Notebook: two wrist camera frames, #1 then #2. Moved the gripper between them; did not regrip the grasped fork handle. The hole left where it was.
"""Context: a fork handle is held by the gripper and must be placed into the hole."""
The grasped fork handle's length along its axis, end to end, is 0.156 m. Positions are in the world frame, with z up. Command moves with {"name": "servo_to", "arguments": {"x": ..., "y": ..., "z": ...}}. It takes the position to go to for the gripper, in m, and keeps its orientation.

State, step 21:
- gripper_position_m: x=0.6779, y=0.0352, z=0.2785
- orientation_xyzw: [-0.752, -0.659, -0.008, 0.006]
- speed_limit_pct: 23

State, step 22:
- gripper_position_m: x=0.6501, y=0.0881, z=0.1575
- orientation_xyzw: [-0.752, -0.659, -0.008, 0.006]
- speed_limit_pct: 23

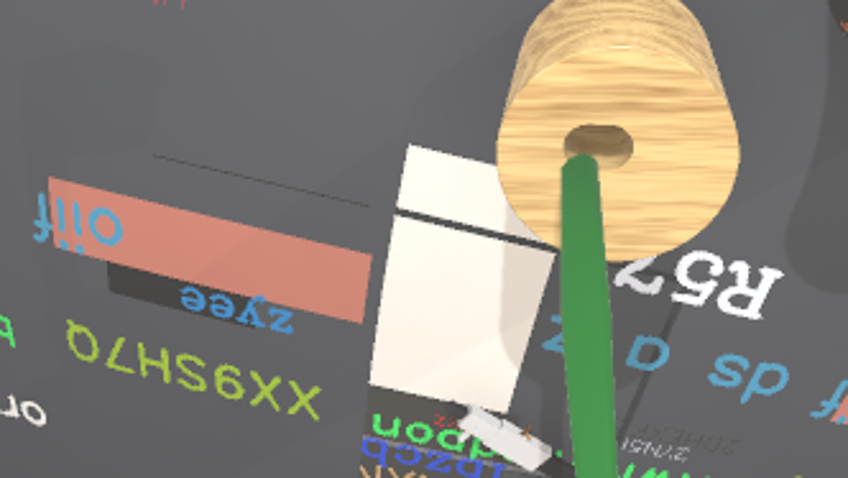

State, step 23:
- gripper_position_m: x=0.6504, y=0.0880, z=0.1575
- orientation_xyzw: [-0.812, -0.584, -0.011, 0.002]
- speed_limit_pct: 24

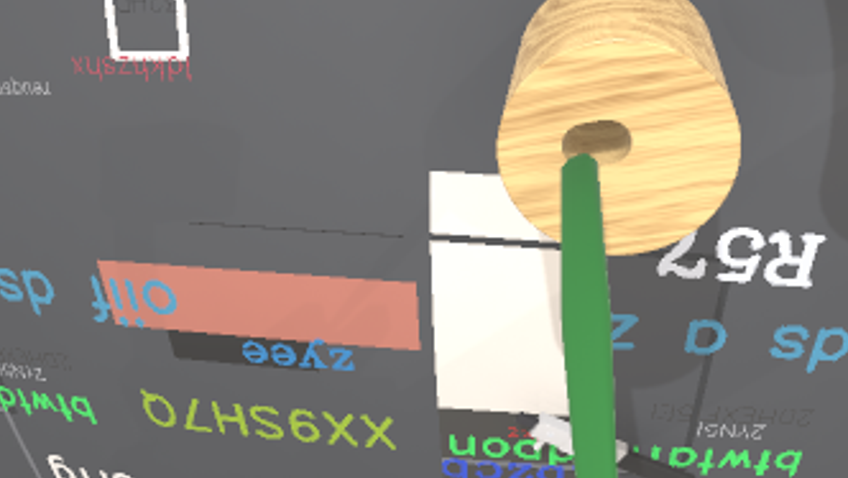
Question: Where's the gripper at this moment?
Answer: x=0.6504, y=0.0880, z=0.1575
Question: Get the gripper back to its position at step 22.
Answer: {"name": "servo_to", "arguments": {"x": 0.6501, "y": 0.0881, "z": 0.1575}}
